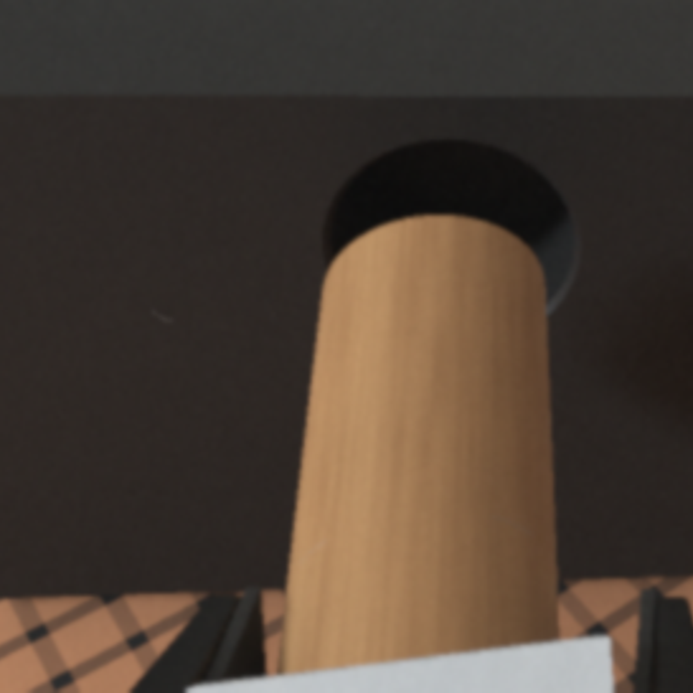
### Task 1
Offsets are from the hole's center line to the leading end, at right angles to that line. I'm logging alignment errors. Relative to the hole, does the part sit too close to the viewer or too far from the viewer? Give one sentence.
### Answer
It sits too close to the viewer.
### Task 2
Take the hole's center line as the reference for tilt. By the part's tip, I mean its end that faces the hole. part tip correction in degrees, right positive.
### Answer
7.4
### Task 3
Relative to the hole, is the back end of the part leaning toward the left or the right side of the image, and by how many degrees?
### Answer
Toward the right side, 7.4 degrees
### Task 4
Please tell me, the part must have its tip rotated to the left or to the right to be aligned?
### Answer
To the right.
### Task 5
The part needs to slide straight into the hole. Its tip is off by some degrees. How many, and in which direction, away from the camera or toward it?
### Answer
8.2 degrees, toward the camera.
